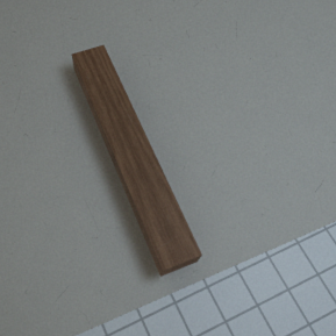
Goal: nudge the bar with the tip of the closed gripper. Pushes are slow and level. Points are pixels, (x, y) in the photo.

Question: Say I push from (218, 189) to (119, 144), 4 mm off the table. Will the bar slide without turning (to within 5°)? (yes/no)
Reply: yes

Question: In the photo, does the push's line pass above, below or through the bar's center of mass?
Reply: Through it

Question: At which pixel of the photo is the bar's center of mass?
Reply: (129, 150)

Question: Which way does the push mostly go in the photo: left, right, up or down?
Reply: left
